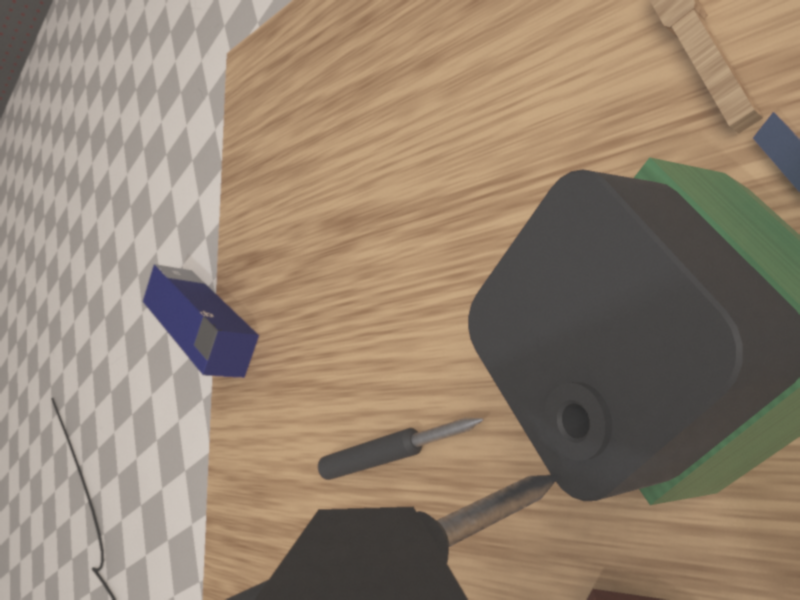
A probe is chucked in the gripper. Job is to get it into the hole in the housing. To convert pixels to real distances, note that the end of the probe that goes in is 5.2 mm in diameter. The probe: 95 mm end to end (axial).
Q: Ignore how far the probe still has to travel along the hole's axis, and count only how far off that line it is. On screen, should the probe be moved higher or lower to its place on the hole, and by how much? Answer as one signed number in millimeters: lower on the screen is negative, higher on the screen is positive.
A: +10.3 mm
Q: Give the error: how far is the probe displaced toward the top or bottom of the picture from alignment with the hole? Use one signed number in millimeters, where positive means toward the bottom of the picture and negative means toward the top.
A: +10.3 mm
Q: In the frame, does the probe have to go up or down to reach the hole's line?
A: It has to go up in the frame.
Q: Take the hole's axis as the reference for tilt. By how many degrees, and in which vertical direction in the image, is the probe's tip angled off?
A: 9° up
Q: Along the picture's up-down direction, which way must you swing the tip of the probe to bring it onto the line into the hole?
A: Downward
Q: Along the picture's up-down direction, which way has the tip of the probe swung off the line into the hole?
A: Upward
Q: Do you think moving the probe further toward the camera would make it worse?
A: No
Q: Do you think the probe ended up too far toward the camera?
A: No
